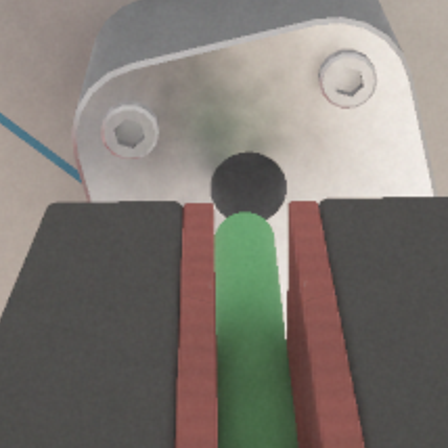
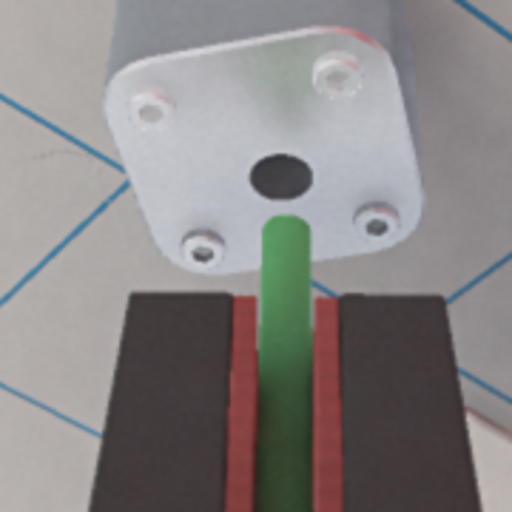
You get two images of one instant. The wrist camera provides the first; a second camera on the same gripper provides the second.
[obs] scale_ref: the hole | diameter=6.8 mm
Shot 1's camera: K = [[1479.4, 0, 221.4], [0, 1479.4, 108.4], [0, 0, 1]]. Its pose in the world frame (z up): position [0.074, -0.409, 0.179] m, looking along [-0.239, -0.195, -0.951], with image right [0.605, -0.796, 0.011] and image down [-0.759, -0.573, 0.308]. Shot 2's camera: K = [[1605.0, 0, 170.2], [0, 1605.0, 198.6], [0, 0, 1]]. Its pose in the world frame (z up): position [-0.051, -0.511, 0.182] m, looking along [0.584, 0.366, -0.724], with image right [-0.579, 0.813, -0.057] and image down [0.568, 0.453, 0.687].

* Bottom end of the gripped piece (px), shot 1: (244, 240)
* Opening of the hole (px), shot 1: (248, 188)
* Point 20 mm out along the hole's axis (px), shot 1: (255, 284)
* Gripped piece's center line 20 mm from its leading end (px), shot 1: (252, 356)
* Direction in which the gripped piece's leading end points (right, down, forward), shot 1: [-0.01, -0.32, 0.95]
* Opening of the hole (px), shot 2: (281, 177)
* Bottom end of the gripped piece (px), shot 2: (286, 232)
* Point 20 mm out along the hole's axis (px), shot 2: (279, 318)
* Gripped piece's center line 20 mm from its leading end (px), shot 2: (285, 384)
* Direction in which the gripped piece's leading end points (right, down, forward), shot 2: [0.06, -0.68, 0.73]
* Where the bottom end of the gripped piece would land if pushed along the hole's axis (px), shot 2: (286, 170)
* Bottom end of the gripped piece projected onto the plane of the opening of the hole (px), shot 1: (241, 199)

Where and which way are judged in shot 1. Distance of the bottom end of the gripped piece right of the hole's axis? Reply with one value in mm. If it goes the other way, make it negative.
-0.6

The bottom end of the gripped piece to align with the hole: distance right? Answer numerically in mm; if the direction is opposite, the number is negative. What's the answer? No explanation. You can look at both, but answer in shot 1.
0.6

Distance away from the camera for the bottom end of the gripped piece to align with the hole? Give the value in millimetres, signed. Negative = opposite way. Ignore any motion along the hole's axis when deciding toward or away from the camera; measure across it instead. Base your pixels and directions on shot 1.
-1.0

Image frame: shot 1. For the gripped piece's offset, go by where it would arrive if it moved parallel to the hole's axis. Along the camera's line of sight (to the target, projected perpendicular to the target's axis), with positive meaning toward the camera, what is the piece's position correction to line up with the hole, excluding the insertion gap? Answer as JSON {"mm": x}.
{"mm": 1.0}

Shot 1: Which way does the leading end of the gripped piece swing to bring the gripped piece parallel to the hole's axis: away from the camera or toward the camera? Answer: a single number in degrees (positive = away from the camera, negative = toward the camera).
1

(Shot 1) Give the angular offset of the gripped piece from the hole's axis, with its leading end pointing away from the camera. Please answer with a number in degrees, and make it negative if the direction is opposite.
-1

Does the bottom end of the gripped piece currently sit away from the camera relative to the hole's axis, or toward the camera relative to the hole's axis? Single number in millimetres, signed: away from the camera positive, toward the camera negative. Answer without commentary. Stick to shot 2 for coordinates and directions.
-1.0

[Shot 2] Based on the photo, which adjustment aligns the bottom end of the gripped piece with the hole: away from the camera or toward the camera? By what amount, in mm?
Away, 1.0 mm
